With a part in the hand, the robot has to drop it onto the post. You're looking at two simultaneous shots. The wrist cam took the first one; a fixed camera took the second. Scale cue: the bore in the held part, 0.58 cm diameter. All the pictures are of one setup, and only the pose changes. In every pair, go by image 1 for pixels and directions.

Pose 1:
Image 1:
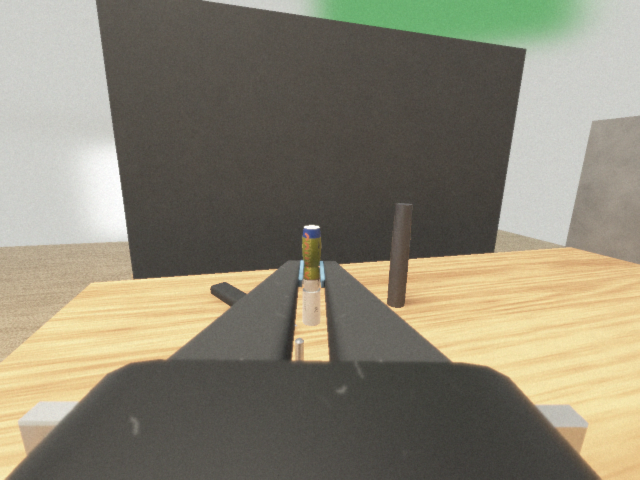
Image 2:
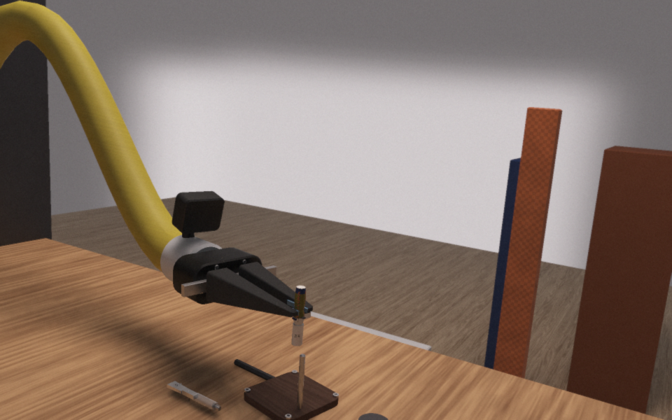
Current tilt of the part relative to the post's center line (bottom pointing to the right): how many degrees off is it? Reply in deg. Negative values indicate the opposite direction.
1
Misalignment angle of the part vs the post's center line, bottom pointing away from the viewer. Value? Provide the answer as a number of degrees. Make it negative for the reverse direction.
-1
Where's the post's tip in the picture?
(299, 339)
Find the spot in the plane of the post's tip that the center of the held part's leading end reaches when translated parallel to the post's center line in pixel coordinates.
(311, 340)
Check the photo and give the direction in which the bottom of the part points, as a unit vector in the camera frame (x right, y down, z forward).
[-0.01, 0.97, 0.23]

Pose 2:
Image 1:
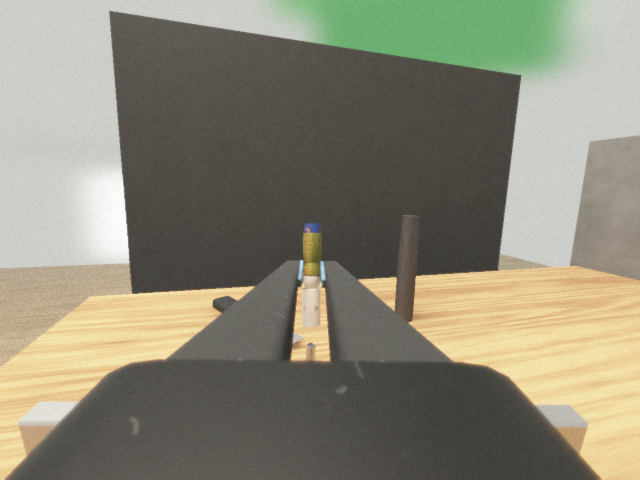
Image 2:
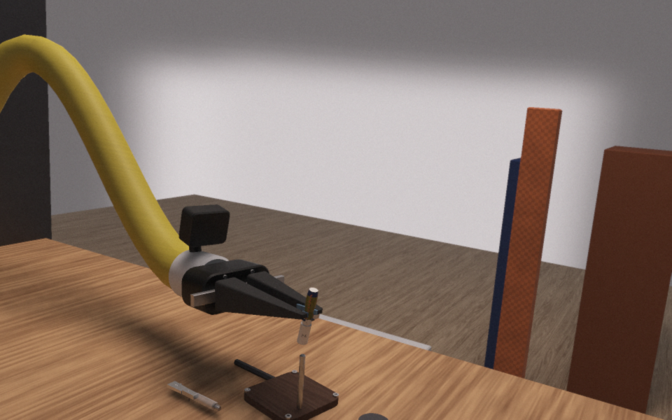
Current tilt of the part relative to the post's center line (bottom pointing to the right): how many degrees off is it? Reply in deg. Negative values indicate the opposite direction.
0
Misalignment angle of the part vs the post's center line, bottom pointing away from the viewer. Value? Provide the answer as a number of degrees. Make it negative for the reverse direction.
-11
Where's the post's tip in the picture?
(310, 344)
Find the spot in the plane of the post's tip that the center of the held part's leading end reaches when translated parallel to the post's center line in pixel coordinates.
(310, 345)
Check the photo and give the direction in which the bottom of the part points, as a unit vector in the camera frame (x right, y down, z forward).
[-0.01, 1.00, -0.03]

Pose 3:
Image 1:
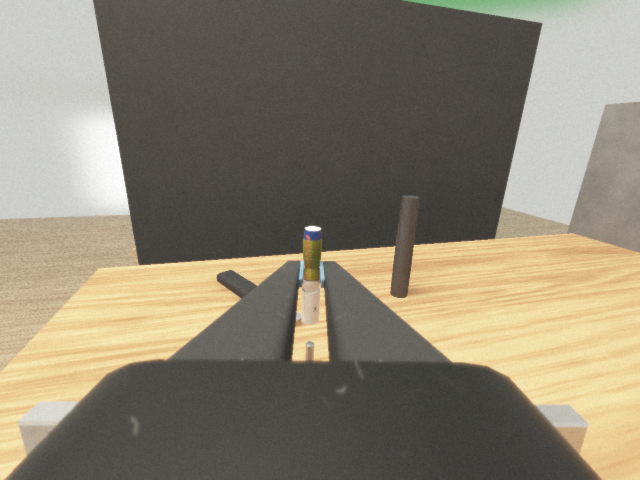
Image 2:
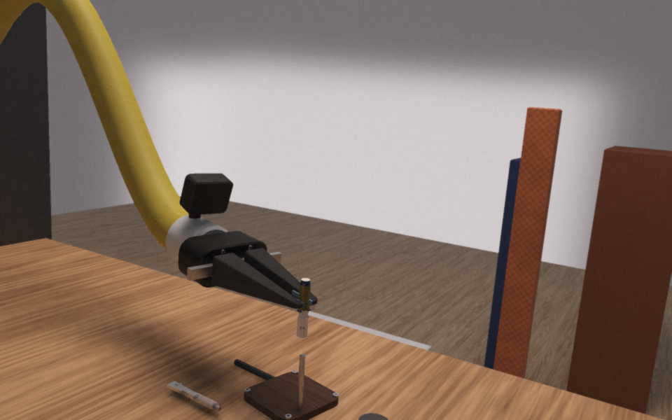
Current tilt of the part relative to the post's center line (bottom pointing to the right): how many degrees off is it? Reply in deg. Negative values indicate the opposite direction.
0
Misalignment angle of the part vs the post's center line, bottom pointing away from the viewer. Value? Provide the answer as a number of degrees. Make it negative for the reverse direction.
-1
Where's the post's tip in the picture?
(309, 342)
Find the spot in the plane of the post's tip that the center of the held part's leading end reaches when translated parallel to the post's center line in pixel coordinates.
(309, 345)
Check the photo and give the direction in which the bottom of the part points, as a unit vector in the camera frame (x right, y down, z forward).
[-0.04, 0.95, 0.31]

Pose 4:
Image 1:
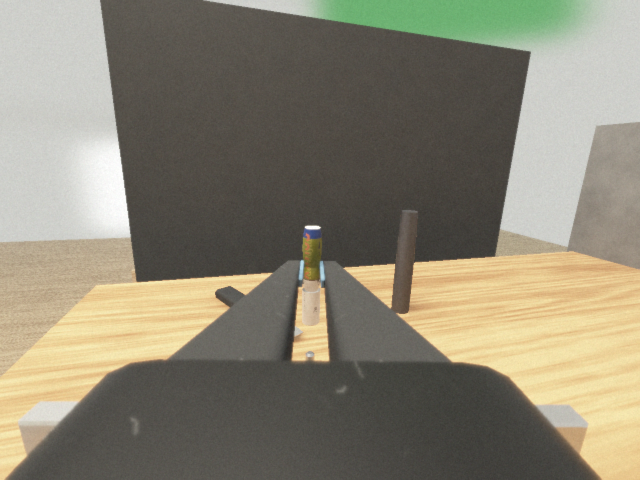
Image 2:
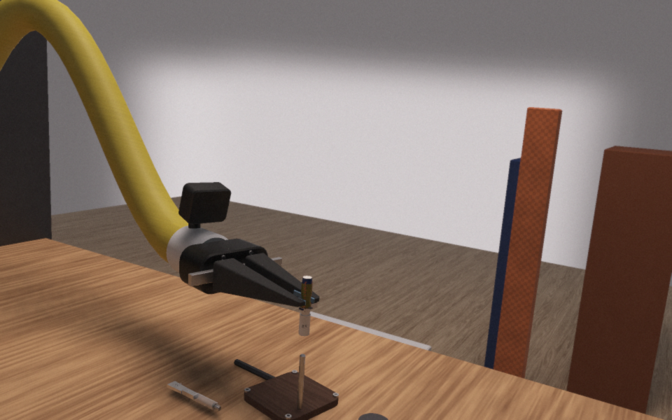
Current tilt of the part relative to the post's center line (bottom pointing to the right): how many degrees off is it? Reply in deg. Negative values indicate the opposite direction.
0
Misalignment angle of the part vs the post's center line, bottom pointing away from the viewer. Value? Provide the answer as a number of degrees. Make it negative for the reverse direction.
0
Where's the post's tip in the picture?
(309, 352)
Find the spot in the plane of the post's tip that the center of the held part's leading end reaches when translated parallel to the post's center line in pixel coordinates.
(309, 352)
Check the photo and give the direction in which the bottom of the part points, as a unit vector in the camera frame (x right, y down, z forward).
[-0.03, 0.97, 0.25]
